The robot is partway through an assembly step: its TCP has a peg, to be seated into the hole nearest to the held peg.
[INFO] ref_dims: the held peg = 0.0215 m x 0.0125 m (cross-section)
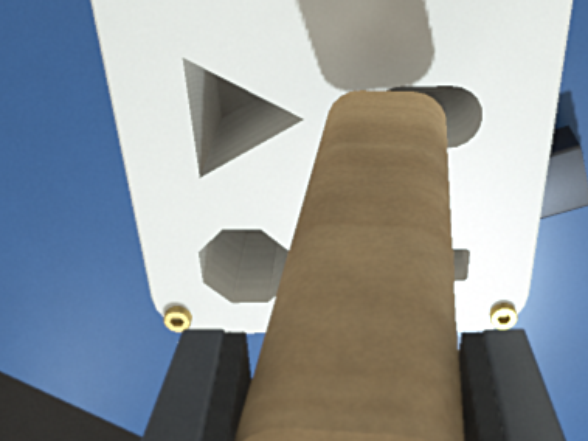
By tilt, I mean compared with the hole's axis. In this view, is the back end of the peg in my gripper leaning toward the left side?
Yes
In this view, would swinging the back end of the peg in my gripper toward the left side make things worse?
Yes
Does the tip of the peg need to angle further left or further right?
Further left
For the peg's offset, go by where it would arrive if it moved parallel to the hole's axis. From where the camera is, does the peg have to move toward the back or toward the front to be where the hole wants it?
back
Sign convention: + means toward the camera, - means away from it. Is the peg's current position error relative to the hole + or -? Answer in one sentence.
The error is +.
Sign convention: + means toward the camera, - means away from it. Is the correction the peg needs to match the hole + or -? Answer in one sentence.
The correction is -.
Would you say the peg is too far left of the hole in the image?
Yes
